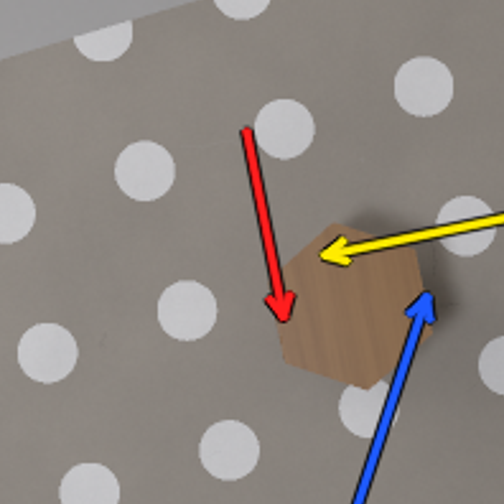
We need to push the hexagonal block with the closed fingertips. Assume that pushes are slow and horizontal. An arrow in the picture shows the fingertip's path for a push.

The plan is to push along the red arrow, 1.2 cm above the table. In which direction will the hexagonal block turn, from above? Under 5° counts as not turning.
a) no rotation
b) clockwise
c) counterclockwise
c
